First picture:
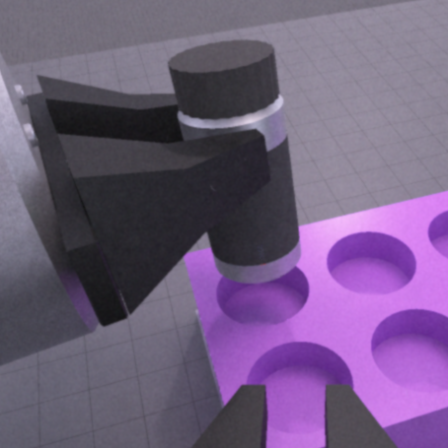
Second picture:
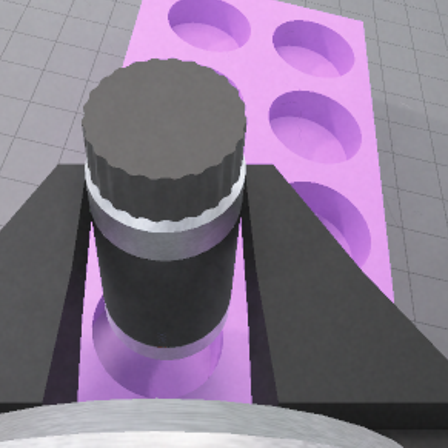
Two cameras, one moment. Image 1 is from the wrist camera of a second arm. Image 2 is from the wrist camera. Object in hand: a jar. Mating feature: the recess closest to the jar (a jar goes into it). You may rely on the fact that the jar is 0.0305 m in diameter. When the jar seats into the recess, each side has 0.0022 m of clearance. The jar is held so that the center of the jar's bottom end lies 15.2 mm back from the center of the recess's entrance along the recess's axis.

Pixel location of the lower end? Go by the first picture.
(259, 260)
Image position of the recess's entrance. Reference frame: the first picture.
(262, 289)
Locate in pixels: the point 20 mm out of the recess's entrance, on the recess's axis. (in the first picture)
(258, 251)
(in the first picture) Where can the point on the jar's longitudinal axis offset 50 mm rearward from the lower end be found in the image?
(233, 121)
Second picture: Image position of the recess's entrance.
(158, 329)
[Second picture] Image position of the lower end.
(167, 301)
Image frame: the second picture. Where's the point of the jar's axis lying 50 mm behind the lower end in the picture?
(165, 176)
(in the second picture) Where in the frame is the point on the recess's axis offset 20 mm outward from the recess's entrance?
(172, 292)
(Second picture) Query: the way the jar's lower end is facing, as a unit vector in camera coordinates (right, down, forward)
[0.00, 0.72, 0.69]
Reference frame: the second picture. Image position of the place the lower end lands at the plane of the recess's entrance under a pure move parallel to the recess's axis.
(157, 329)
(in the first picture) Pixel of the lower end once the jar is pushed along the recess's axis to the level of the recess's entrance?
(262, 289)
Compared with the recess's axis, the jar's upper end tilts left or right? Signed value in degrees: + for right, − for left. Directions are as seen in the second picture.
-10
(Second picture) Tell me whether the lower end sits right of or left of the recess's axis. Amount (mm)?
Left, 0.3 mm
